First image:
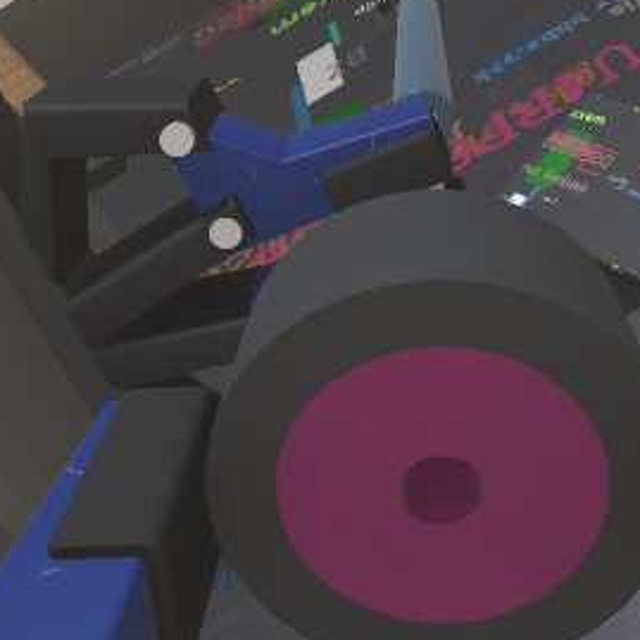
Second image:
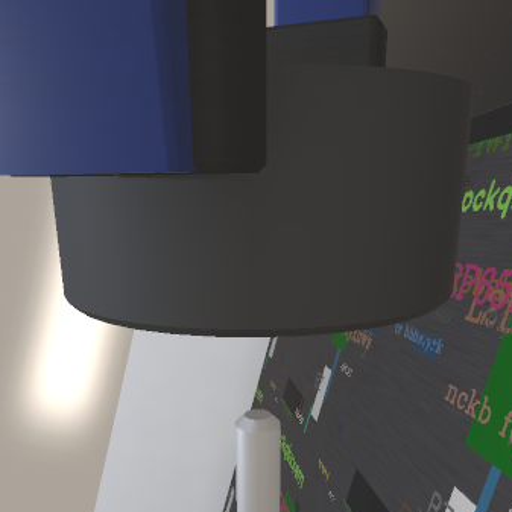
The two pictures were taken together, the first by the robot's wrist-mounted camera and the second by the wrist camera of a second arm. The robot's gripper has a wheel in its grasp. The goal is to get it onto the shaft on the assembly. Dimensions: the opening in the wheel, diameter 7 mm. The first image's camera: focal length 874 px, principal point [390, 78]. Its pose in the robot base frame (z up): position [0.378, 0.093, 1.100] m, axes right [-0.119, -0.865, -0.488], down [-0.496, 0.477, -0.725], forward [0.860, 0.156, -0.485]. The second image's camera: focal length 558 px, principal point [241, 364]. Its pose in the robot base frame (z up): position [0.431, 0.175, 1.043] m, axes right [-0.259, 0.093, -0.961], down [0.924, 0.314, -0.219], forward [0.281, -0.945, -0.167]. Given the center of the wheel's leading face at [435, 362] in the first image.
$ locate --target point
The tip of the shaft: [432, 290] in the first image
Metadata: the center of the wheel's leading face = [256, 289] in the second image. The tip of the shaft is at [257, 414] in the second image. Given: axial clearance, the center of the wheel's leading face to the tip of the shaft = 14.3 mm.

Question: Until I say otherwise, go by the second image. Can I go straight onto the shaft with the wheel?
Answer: Yes. It's lined up and straight, so push it straight on.
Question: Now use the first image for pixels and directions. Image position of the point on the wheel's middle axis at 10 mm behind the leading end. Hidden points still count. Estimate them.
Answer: [438, 427]
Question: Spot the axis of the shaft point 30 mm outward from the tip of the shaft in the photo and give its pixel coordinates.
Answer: [441, 473]
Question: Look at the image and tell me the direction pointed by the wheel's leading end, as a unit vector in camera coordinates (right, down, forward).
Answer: [0.02, -0.28, 0.96]
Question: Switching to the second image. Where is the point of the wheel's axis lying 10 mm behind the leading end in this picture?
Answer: [256, 190]
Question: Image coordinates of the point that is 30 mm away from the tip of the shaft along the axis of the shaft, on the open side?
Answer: [255, 128]
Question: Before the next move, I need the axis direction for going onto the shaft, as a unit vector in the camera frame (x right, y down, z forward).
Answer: [0.02, 0.95, 0.32]
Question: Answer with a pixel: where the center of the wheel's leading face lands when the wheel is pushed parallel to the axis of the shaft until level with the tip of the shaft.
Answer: [257, 414]
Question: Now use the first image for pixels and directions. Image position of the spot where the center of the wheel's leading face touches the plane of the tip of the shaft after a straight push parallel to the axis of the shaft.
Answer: [432, 290]
